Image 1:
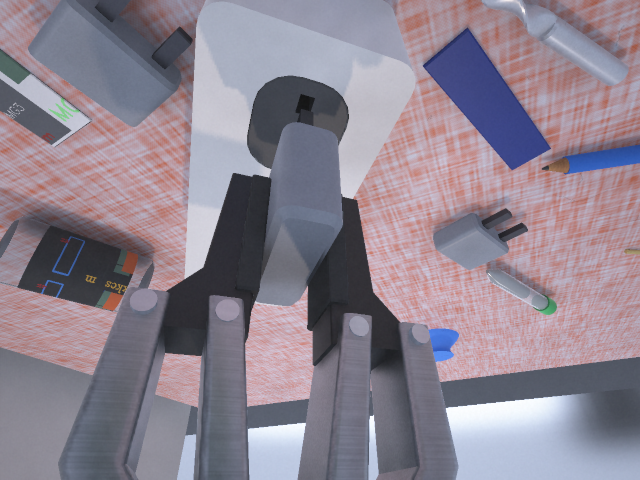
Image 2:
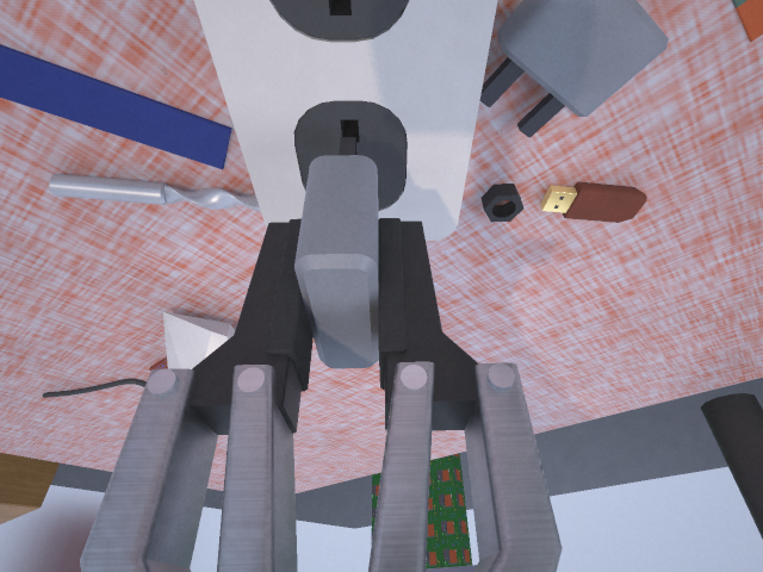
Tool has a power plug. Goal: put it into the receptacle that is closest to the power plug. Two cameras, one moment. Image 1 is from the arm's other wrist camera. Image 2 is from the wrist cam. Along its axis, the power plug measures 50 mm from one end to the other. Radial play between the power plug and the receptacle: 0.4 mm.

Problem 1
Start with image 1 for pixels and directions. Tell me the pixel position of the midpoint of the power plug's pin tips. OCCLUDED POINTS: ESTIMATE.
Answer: (295, 144)

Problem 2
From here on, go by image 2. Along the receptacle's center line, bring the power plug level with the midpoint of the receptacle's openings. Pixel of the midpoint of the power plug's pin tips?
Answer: (352, 163)

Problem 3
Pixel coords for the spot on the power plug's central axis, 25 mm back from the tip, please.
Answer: (348, 242)

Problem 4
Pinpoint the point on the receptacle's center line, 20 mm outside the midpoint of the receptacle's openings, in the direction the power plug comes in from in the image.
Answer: (350, 209)

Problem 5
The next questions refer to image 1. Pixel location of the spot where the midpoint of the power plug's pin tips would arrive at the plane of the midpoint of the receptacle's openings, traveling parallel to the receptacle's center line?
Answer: (296, 132)

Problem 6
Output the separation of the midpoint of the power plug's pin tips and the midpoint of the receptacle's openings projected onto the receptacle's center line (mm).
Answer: 6.9

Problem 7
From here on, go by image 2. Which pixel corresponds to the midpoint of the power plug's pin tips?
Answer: (351, 178)

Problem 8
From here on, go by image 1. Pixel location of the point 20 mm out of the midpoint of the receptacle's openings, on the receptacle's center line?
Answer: (294, 170)

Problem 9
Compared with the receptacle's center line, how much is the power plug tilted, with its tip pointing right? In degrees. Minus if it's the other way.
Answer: 0

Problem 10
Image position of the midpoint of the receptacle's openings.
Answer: (296, 131)

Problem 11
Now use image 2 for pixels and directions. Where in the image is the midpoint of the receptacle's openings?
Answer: (352, 163)
